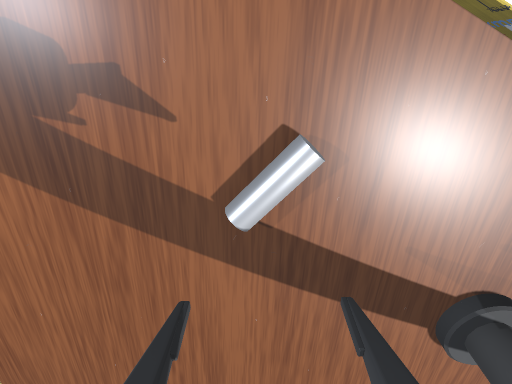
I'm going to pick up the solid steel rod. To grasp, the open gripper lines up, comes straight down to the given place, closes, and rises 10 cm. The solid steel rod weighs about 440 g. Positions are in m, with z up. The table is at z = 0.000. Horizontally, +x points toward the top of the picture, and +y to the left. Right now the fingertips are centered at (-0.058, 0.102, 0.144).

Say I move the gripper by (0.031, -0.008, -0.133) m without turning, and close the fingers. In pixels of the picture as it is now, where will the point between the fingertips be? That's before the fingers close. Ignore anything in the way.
(271, 142)

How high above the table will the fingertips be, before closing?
0.011 m

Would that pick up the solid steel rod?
No

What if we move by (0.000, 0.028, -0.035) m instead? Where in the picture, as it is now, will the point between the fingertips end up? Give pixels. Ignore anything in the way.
(209, 250)

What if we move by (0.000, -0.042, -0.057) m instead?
(333, 228)

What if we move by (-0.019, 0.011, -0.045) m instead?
(244, 267)

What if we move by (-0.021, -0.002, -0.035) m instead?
(266, 281)

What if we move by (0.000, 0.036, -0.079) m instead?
(207, 210)

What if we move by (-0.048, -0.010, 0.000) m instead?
(284, 375)

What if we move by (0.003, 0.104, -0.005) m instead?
(24, 287)

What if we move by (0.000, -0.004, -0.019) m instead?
(272, 271)
